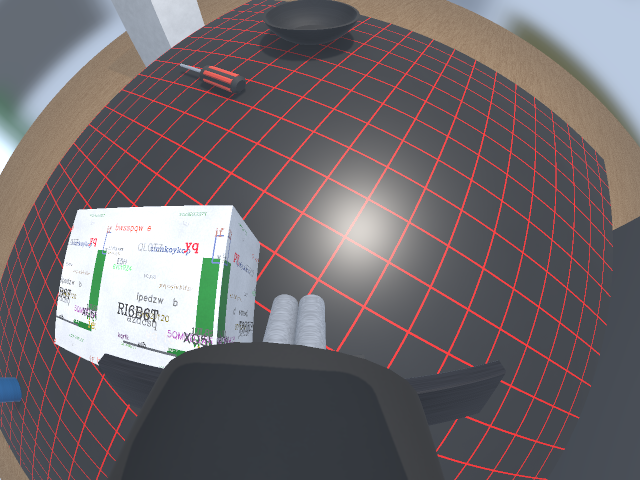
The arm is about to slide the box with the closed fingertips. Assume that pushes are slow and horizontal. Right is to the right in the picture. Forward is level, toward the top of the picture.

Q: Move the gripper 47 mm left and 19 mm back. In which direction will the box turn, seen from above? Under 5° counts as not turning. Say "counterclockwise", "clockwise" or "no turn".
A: clockwise
